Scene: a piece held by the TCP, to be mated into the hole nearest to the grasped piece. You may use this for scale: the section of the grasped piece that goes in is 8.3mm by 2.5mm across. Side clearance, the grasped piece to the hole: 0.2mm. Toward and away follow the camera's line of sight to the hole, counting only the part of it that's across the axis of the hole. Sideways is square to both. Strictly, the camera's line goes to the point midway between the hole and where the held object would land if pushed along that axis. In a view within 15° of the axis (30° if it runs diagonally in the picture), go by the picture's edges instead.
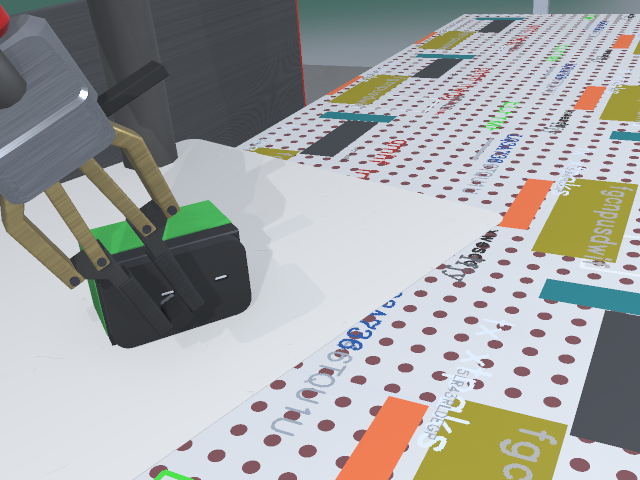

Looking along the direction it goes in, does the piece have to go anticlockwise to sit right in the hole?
No

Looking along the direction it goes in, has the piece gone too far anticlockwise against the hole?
Yes

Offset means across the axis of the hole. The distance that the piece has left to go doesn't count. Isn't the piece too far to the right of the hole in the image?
No

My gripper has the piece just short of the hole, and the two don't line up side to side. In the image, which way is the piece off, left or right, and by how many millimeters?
Left, 2 mm

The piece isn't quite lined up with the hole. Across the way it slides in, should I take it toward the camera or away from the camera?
away

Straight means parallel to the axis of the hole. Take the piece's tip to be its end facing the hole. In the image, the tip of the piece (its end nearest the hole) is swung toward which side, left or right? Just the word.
left
